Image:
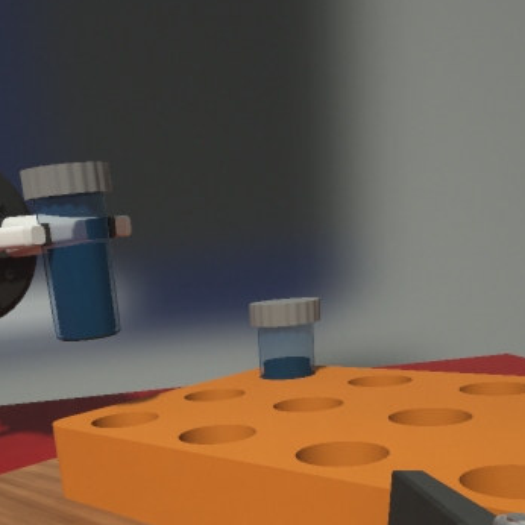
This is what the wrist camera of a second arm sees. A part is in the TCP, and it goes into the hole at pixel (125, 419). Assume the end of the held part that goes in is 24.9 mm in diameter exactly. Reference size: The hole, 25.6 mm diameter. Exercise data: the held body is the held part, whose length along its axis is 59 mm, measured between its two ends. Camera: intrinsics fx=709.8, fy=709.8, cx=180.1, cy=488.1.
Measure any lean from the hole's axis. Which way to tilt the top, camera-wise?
Away from the camera.

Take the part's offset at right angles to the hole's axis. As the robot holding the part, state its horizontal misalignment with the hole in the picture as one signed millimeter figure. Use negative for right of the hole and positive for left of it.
+9.5 mm

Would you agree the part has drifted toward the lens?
No

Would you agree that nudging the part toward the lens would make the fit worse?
No

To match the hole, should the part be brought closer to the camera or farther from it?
Closer
